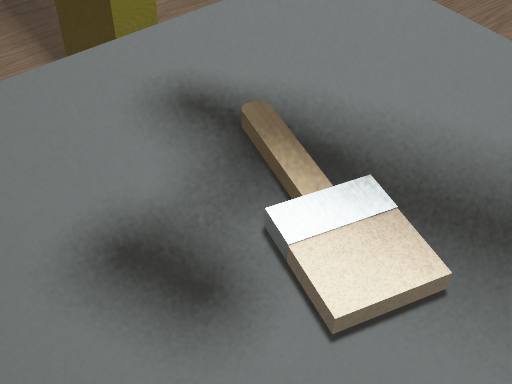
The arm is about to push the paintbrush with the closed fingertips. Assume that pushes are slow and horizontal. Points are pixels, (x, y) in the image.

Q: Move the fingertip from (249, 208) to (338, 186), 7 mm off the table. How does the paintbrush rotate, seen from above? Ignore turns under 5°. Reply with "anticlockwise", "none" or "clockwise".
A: clockwise
